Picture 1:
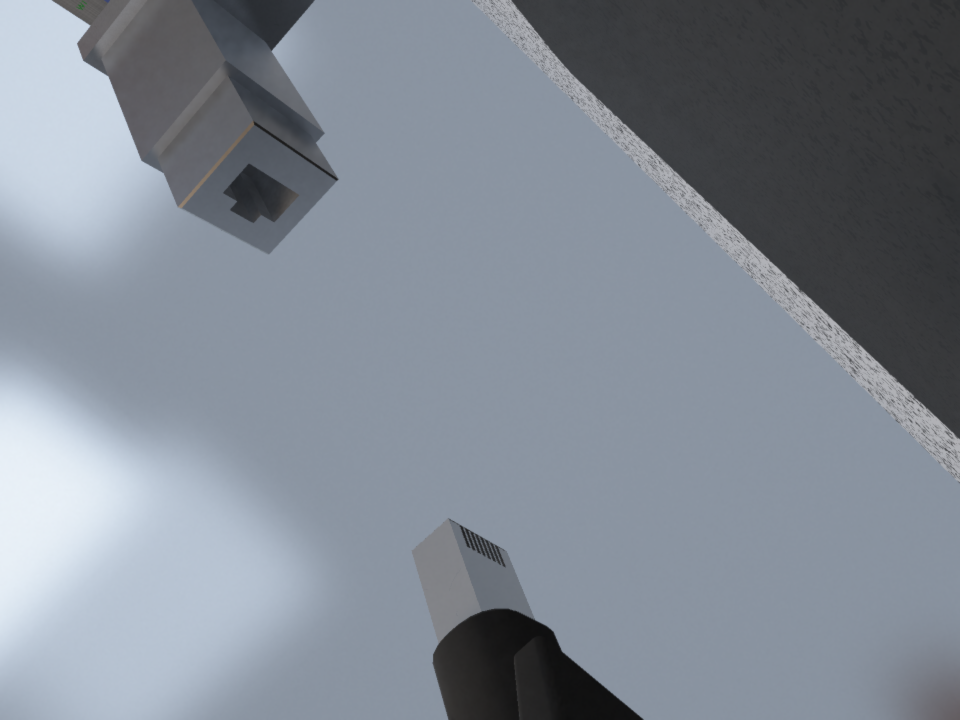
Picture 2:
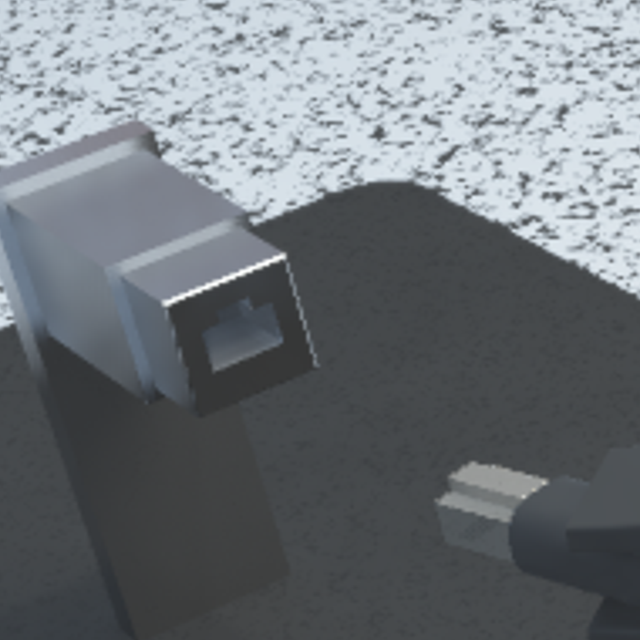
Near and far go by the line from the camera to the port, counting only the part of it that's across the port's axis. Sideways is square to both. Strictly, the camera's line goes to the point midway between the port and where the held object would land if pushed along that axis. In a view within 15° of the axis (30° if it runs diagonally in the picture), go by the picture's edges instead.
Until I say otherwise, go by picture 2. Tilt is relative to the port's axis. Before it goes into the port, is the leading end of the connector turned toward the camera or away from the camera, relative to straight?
toward
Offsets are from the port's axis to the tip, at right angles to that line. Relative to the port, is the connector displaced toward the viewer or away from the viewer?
Toward the viewer
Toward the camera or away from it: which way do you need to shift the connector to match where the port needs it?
Away
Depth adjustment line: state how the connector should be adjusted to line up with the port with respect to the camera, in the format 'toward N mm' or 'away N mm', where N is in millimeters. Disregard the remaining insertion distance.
away 2 mm
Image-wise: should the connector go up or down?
Up
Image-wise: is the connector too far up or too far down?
Too far down
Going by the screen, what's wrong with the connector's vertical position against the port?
It's low
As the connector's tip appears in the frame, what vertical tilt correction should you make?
Tip tilted up
